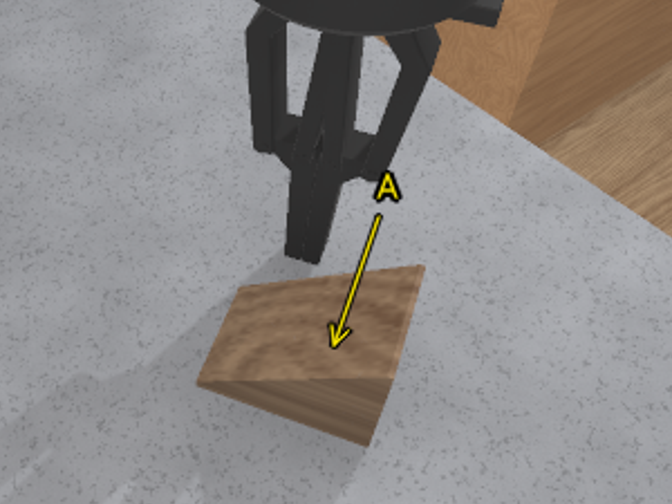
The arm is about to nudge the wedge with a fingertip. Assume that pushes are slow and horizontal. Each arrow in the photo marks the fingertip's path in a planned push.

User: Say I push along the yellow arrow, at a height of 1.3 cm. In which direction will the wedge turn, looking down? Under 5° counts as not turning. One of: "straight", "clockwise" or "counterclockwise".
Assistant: straight
